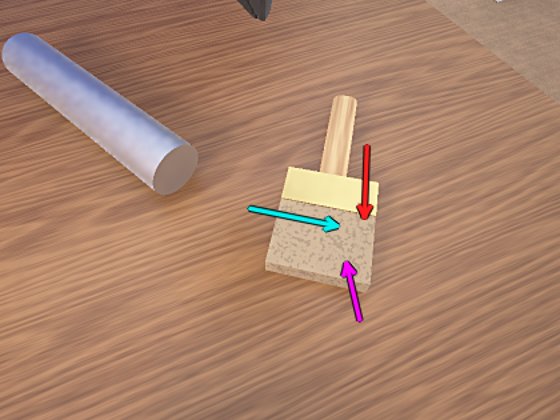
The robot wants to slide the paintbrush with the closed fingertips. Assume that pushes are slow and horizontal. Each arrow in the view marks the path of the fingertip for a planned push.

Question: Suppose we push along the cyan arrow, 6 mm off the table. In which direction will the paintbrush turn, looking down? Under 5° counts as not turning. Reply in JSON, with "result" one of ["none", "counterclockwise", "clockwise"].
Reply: {"result": "counterclockwise"}
